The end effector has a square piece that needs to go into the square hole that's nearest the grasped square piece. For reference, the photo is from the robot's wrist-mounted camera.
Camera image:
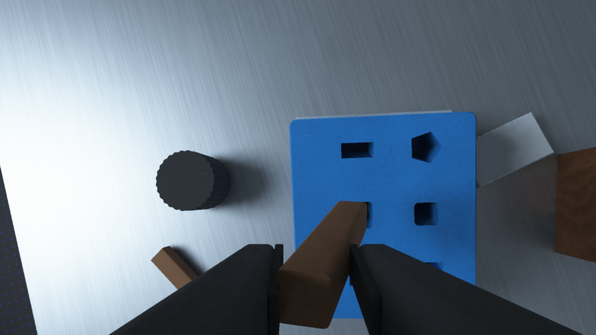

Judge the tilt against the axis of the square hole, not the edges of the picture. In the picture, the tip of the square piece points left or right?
right
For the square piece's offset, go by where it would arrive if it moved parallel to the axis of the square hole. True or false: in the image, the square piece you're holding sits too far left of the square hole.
True
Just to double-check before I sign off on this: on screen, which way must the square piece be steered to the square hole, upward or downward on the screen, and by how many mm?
Downward, 7.1 mm
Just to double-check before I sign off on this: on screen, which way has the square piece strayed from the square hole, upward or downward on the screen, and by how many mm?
Upward, 7.1 mm
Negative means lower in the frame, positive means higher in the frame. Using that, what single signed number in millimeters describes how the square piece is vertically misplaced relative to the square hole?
+7.1 mm
